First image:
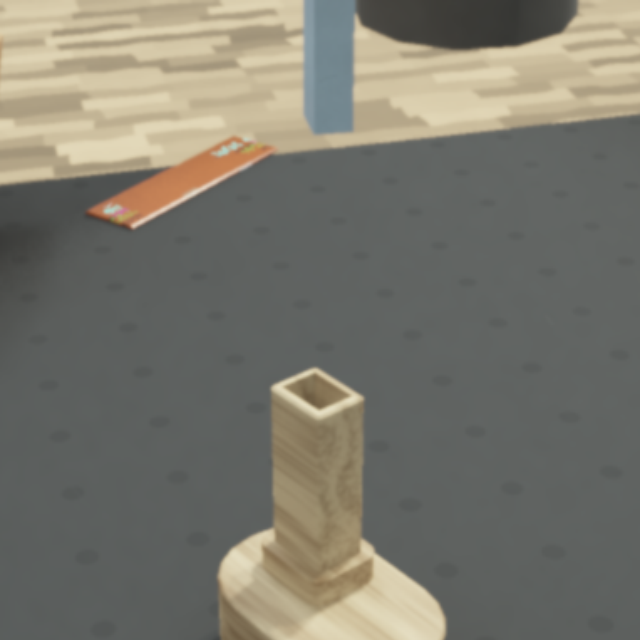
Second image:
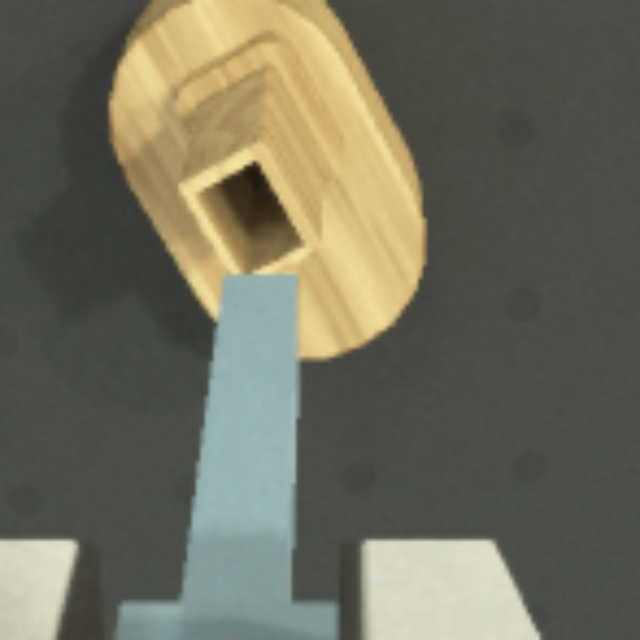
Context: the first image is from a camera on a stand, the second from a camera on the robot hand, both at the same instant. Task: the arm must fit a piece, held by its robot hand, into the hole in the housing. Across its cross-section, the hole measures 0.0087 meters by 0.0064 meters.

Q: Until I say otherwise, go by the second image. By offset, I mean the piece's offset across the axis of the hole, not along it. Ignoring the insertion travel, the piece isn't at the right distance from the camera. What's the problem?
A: It's too close to the camera.
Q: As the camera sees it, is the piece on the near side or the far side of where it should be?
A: the near side
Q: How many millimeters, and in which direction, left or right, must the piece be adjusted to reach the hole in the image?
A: 1.8 mm, left
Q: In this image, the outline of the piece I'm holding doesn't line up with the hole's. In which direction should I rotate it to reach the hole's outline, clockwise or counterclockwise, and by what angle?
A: Counterclockwise, 29°.
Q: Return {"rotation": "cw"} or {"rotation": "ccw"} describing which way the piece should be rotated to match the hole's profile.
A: {"rotation": "ccw"}
